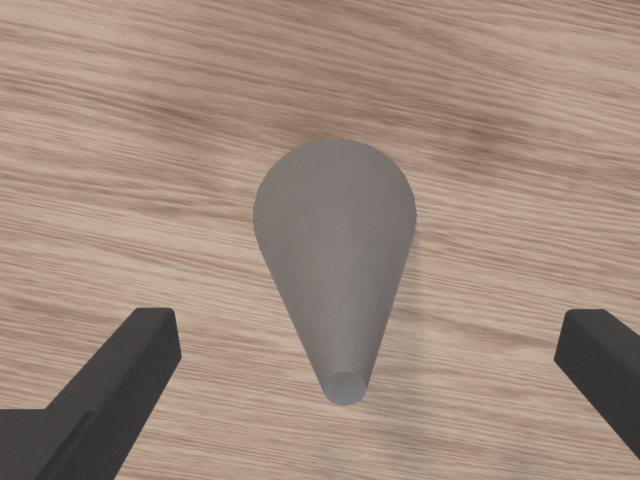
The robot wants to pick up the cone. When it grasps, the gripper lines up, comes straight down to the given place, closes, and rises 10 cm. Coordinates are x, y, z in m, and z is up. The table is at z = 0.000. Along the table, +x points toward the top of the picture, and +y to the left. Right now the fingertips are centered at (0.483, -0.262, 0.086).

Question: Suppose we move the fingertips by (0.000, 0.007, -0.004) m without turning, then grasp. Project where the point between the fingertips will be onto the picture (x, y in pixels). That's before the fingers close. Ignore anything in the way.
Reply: (339, 324)

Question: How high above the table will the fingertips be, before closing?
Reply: 0.083 m

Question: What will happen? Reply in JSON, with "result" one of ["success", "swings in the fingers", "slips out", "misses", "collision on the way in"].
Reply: {"result": "success"}
